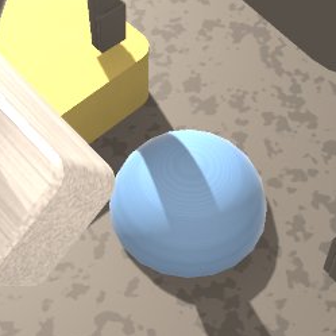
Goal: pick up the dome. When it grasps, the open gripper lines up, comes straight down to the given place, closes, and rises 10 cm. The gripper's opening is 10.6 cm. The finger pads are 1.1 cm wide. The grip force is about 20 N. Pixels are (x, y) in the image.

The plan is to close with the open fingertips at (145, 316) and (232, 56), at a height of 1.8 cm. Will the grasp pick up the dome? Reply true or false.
false
